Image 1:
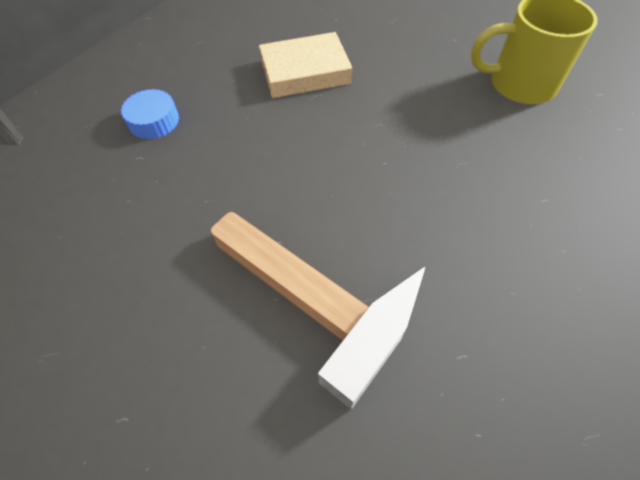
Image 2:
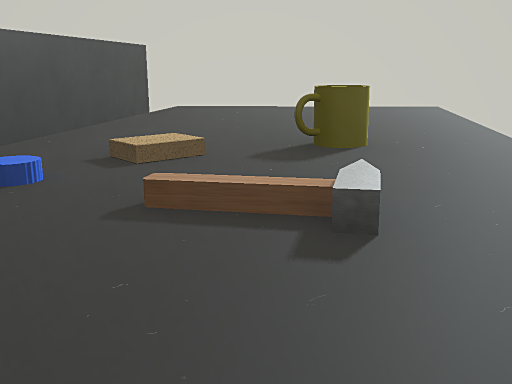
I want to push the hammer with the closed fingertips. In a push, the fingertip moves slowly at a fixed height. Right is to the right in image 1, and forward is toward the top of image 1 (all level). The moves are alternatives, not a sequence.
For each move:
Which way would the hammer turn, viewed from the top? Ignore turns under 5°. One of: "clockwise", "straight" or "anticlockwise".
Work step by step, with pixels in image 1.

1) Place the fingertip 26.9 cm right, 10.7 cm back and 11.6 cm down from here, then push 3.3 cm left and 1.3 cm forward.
Center of mass: (365, 335)
Path: (414, 356) to (369, 338)
Looking along the push, its line passes 0.1 cm left of the center of mass.
That leaves almost no lever to turn it.
Answer: straight

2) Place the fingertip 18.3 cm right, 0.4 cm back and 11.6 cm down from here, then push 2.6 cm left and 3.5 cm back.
Center of mass: (365, 335)
Path: (302, 238) to (269, 274)
Looking along the push, its line passes 9.2 cm right of the center of mass.
Pushing on the right turns it counterclockwise.
Answer: anticlockwise

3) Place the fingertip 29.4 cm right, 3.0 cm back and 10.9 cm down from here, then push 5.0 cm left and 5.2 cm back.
Center of mass: (365, 335)
Path: (436, 259) to (380, 320)
Looking along the push, its line passes 0.2 cm left of the center of mass.
That leaves almost no lever to turn it.
Answer: straight

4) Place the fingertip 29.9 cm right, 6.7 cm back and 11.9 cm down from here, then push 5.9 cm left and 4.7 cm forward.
Center of mass: (365, 335)
Path: (446, 306) to (368, 255)
Looking along the push, its line passes 6.1 cm right of the center of mass.
Pushing on the right turns it counterclockwise.
Answer: anticlockwise

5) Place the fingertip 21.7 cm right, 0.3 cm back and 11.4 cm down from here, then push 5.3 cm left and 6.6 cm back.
Center of mass: (365, 335)
Path: (340, 236) to (276, 308)
Looking along the push, its line passes 6.8 cm right of the center of mass.
Pushing on the right turns it counterclockwise.
Answer: anticlockwise
